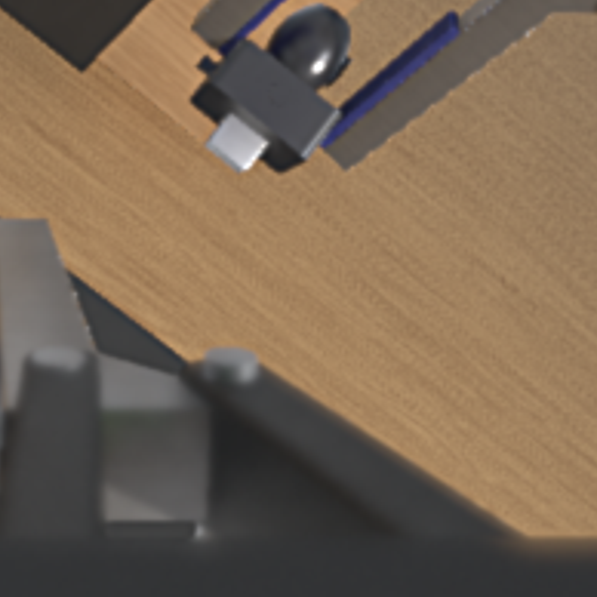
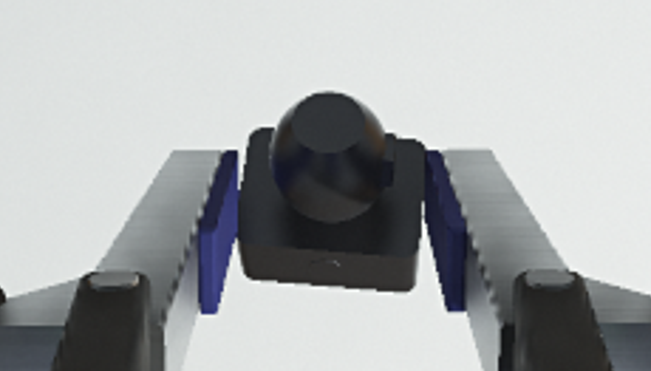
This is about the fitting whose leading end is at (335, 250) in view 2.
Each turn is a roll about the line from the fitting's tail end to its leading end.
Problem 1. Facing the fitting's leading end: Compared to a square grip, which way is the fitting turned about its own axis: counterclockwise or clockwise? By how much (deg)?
6° counterclockwise
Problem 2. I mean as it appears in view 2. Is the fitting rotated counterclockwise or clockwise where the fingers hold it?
clockwise
